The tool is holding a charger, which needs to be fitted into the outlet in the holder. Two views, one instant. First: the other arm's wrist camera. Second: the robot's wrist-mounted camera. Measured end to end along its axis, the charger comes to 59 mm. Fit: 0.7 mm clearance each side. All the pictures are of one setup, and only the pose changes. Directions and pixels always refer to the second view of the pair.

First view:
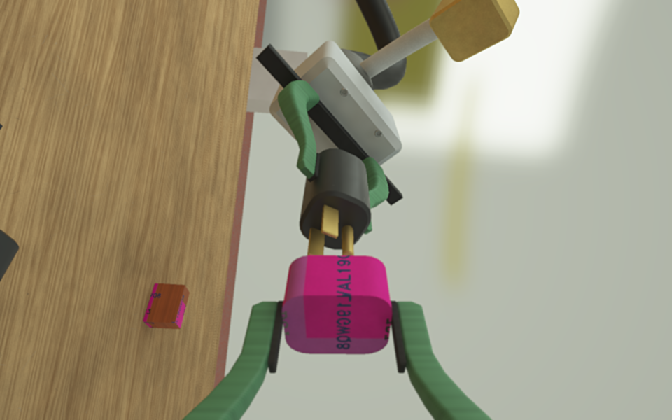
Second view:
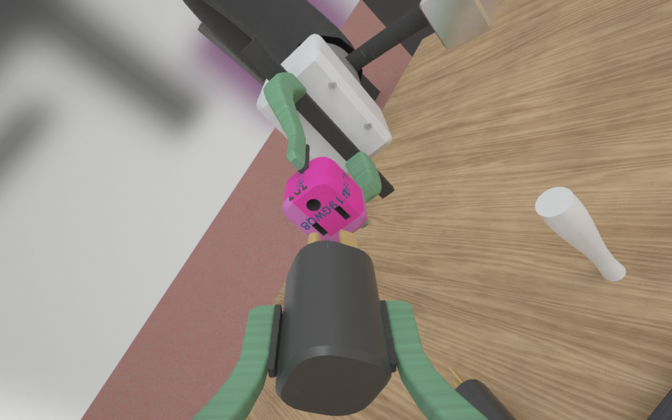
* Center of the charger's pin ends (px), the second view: [328, 240]
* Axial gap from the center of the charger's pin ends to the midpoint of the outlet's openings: 15.1 mm

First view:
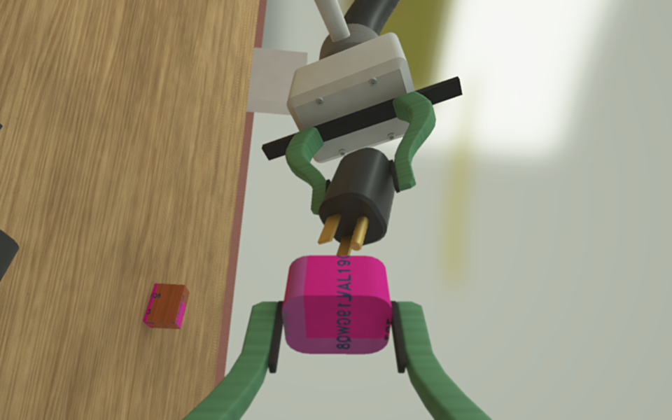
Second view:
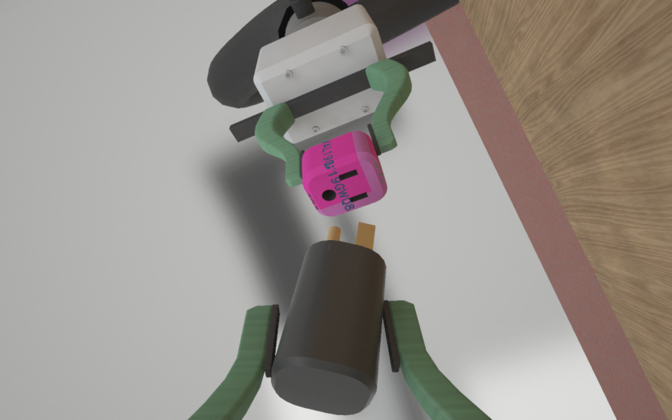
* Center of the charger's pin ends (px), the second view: [350, 233]
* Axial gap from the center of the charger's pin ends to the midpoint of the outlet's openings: 20.9 mm

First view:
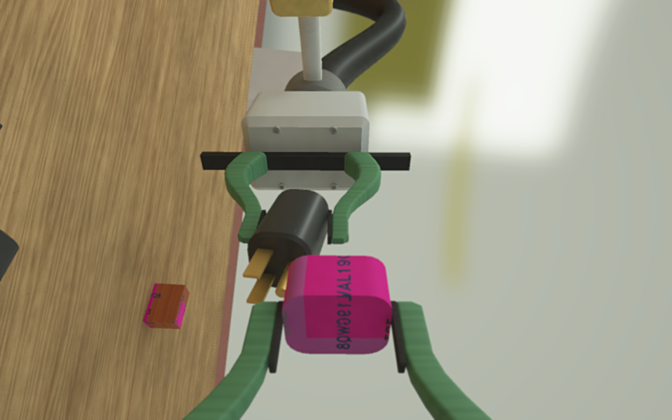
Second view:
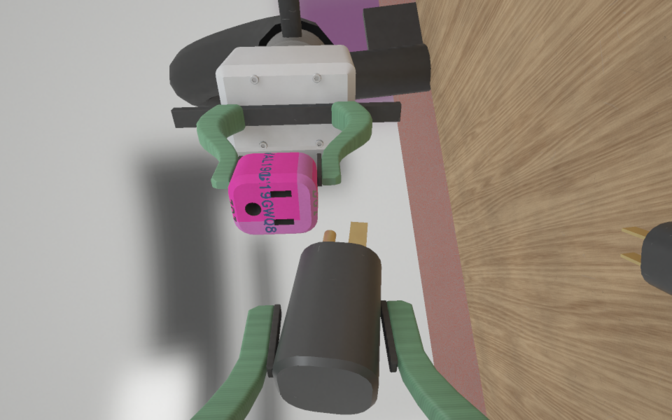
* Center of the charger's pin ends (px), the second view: [345, 234]
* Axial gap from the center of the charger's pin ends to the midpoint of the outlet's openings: 3.9 mm

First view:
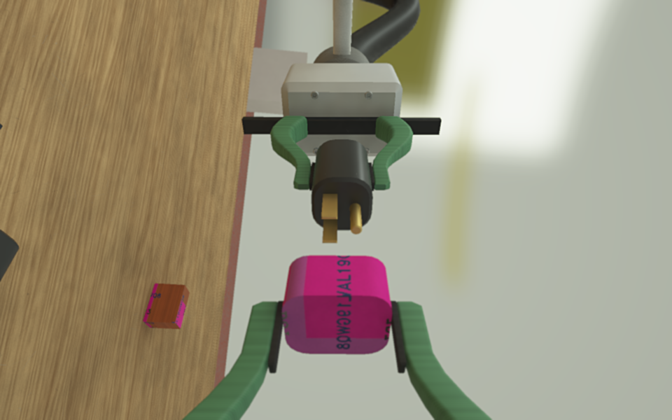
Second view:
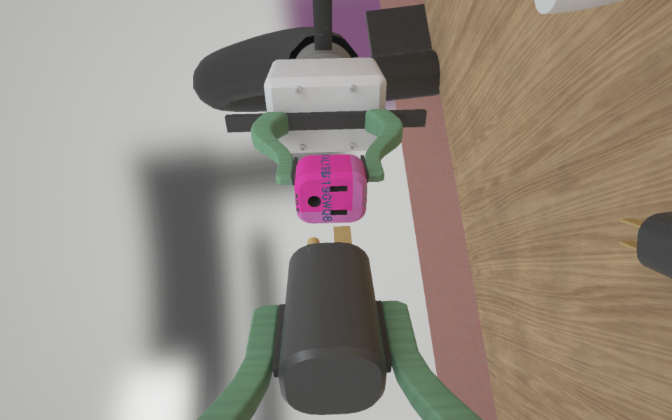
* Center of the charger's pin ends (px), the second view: [328, 240]
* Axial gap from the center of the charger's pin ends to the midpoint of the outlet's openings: 28.0 mm

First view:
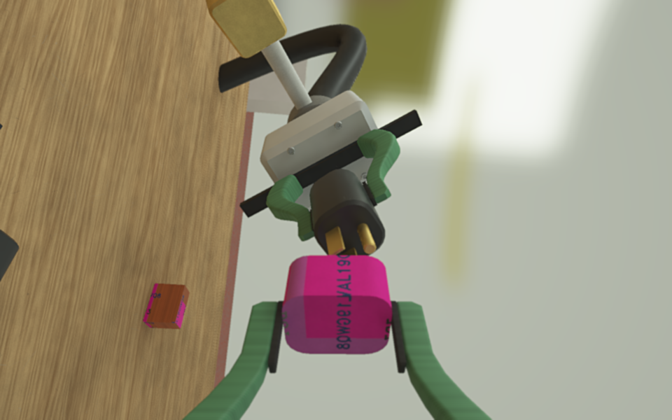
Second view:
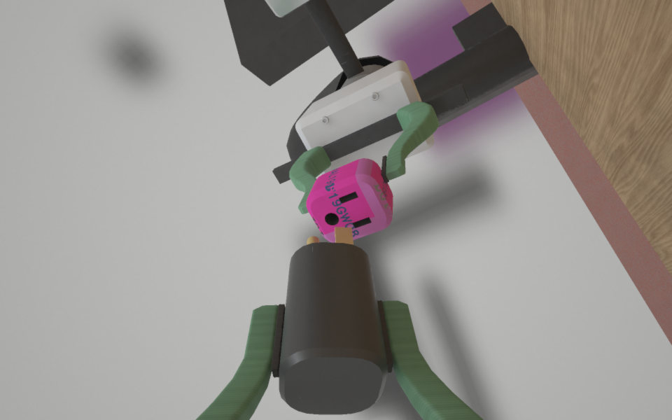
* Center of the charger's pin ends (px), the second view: [328, 240]
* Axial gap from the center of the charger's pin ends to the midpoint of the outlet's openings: 13.9 mm

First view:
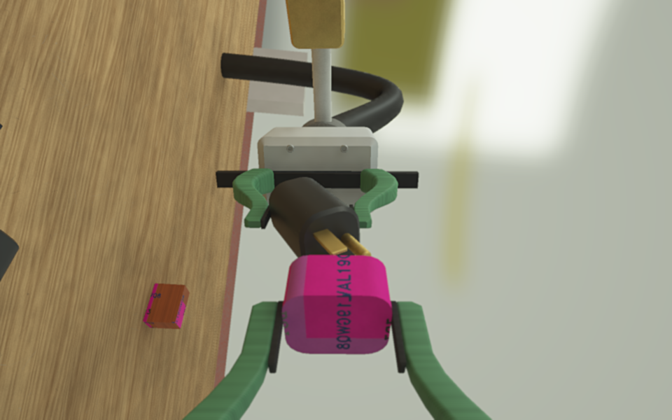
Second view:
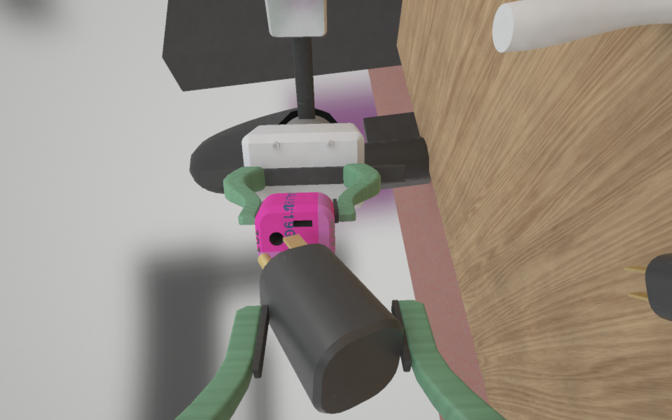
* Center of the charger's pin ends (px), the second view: [278, 254]
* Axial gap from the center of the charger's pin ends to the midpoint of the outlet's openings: 10.7 mm
